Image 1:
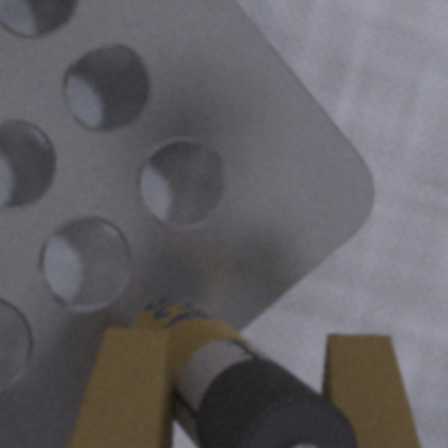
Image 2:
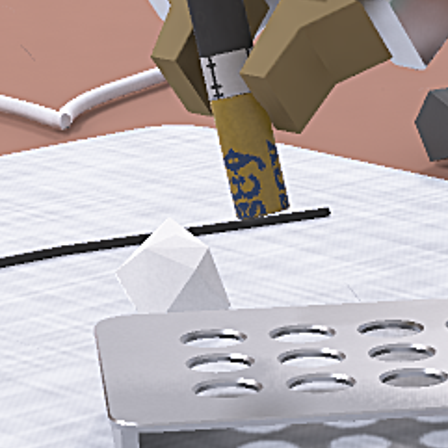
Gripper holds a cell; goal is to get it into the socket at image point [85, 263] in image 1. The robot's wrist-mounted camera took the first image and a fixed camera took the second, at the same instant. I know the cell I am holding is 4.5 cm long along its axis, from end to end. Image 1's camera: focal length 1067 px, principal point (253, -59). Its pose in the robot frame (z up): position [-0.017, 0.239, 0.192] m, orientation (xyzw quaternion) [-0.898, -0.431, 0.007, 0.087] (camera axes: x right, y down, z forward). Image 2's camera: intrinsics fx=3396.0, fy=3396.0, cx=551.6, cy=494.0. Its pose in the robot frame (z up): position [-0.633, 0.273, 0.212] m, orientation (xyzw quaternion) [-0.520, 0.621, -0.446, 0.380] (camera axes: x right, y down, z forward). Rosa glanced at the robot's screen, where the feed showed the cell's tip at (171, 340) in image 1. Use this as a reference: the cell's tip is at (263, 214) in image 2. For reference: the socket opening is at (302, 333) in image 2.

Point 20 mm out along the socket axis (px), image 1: (69, 285)
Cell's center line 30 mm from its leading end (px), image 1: (247, 414)
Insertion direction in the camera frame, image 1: [-0.06, 0.16, 0.98]
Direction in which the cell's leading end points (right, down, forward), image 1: [-0.30, 0.13, 0.94]
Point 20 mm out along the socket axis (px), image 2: (298, 231)
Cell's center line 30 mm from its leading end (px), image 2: (228, 60)
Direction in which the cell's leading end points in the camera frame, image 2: [0.21, 0.96, 0.17]
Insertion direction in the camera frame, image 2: [0.01, 0.95, 0.31]
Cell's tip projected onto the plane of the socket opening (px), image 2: (267, 318)
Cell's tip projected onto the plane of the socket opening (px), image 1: (173, 309)
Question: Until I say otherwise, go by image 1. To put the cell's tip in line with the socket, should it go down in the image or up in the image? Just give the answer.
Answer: Up
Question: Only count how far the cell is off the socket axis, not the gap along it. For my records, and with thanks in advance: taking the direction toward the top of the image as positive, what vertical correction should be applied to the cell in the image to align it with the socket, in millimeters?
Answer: +6 mm
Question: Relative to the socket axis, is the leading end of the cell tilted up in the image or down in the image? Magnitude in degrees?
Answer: Up, 1 deg
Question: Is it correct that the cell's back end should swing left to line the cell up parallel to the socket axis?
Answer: Yes
